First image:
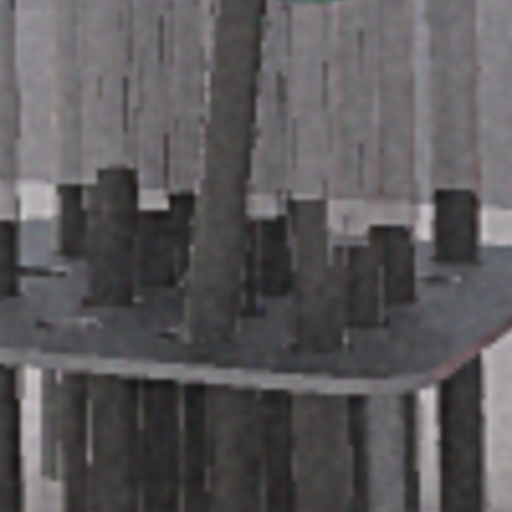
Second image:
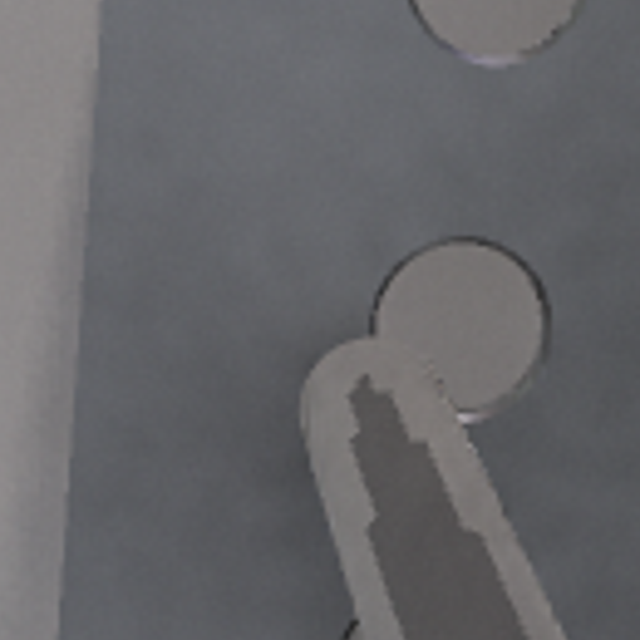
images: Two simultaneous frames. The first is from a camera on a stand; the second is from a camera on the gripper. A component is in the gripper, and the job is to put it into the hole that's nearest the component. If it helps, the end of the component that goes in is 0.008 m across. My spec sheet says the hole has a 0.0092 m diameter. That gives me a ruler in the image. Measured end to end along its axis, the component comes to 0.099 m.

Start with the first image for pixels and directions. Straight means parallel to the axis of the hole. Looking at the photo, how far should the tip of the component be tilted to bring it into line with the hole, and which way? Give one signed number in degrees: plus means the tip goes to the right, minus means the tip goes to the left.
6.5°
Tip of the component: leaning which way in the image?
Left
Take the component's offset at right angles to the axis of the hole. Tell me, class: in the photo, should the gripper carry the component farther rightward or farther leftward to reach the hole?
It should carry it farther leftward.
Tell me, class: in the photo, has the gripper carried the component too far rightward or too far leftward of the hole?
It has carried it too far rightward.
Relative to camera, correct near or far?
Far
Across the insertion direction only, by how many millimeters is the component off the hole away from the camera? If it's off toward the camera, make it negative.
-6 mm
